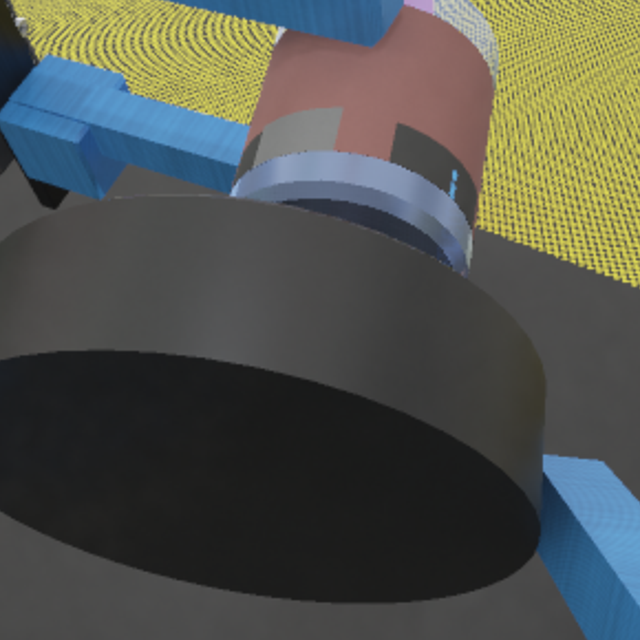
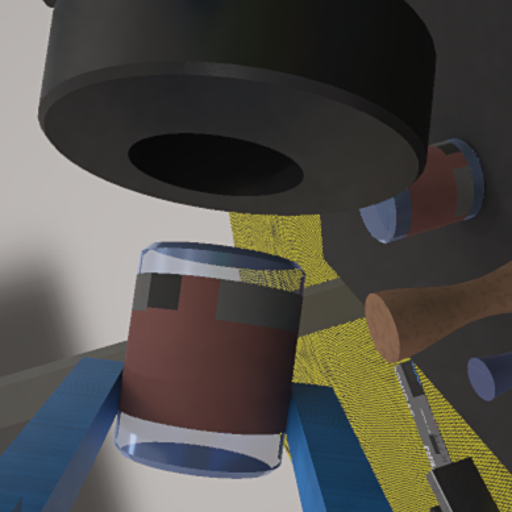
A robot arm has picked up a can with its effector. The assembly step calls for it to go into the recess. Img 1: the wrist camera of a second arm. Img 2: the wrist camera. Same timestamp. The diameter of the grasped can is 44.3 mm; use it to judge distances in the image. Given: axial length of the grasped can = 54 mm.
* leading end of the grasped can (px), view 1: (339, 270)
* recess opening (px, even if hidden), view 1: (276, 359)
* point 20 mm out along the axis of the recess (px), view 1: (296, 259)
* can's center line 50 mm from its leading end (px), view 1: (384, 64)
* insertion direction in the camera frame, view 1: [-0.17, 0.85, -0.50]
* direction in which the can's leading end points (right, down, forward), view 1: [-0.21, 0.85, -0.47]
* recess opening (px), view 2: (215, 169)
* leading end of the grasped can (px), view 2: (223, 257)
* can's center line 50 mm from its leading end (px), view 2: (198, 444)
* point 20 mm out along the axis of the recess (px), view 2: (206, 244)
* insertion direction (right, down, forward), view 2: [0.12, -0.99, 0.08]
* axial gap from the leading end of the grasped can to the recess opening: 21.3 mm
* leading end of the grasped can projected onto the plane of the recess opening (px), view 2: (233, 179)
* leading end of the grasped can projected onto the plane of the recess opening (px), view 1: (321, 376)
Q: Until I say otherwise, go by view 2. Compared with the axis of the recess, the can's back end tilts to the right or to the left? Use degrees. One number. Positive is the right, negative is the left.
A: -1
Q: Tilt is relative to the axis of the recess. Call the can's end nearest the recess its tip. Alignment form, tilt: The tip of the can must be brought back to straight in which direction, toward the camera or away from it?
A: The tip must be brought back 3° away from the camera.
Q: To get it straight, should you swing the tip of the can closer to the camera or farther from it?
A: farther
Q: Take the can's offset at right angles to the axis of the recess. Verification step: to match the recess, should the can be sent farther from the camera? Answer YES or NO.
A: NO
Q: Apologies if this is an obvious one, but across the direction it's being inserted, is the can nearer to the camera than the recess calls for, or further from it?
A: further
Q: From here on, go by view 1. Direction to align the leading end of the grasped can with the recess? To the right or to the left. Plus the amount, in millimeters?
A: left, 7.8 mm
